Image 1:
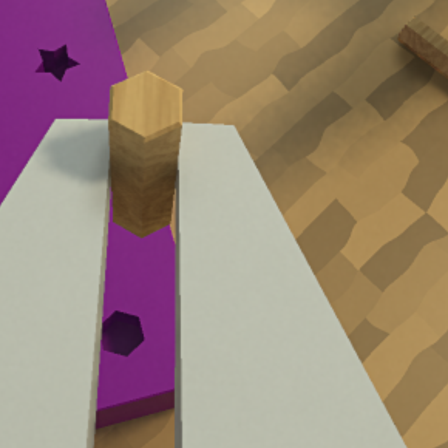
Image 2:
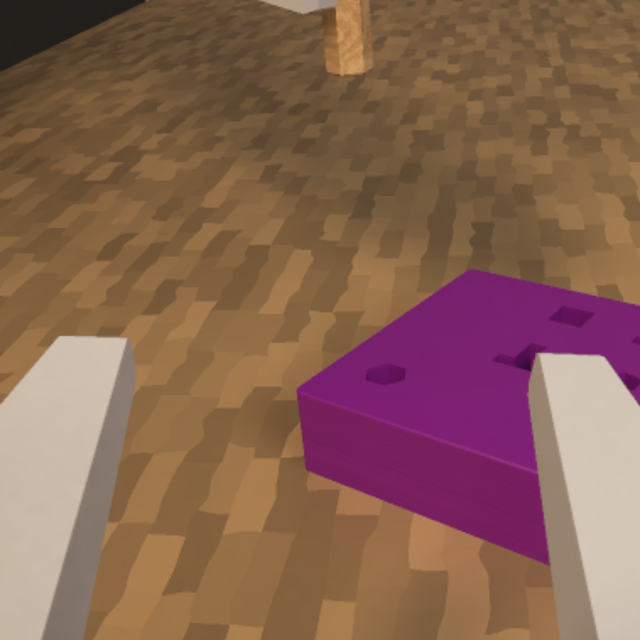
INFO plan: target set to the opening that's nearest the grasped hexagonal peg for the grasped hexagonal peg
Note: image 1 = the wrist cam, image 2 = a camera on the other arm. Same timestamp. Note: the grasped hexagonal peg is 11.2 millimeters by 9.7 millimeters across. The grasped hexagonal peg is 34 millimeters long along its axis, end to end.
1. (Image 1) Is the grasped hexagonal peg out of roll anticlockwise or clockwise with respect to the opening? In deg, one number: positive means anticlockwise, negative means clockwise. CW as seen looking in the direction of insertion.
-16

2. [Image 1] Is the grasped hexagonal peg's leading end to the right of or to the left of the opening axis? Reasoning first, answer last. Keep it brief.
Tip at (142, 209), opening at (121, 333)
Gap along the axis ≈ 84.7 mm
Pushed straight in, it lands at (138, 337)
Its miss has a component of 16.8 px to the right
Scale that way ≈ 3.75 px/mm
Offset = 16.8 / 3.75 = 4.5 mm
Answer: Right

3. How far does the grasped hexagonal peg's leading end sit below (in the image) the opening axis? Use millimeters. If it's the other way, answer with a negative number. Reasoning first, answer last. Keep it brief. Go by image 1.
Tip at (142, 209), opening at (121, 333)
Gap along the axis ≈ 84.7 mm
Pushed straight in, it lands at (138, 337)
Its miss has a component of 3.7 px toward the bottom of the picture
Scale that way ≈ 3.7 px/mm
Offset = 3.7 / 3.7 = 1.0 mm
Answer: +1.0
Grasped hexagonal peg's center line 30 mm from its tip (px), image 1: (145, 120)
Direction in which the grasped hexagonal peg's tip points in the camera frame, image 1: [-0.06, 0.45, 0.89]
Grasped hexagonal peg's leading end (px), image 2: (350, 71)
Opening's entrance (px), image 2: (386, 374)
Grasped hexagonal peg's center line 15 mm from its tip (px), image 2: (345, 4)
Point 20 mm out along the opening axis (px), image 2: (382, 311)
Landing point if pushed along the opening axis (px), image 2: (371, 378)
